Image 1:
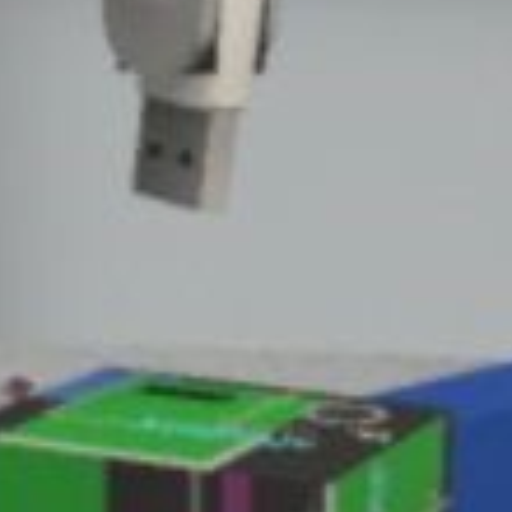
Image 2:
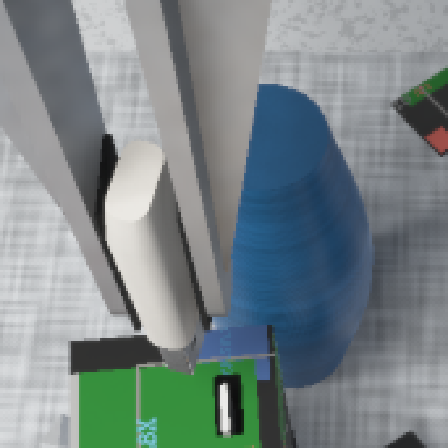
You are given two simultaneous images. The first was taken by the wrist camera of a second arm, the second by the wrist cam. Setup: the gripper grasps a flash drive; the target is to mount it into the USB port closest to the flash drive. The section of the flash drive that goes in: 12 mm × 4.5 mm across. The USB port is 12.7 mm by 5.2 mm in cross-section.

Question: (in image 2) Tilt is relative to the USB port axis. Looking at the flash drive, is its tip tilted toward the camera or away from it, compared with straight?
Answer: away
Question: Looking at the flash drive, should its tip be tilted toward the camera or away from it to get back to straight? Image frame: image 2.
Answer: toward
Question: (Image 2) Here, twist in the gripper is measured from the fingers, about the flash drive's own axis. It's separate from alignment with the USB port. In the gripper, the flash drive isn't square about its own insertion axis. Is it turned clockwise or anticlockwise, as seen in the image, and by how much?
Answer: clockwise, 13.6°
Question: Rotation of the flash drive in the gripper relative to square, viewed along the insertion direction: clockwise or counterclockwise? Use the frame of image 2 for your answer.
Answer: Clockwise
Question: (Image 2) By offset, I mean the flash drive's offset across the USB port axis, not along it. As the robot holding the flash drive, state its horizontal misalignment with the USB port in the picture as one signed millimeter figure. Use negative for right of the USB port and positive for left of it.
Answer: +3.2 mm
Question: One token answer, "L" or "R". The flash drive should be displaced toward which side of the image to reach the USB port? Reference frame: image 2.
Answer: R
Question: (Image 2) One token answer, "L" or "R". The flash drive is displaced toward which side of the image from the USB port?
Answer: L
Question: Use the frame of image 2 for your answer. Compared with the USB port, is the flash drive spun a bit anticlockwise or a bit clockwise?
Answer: clockwise
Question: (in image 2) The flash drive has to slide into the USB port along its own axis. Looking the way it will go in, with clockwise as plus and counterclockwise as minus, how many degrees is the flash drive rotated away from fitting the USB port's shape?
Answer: +18.8°
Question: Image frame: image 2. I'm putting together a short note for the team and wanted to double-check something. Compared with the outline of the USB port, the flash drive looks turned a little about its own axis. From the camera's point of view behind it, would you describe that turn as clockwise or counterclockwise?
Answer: Clockwise
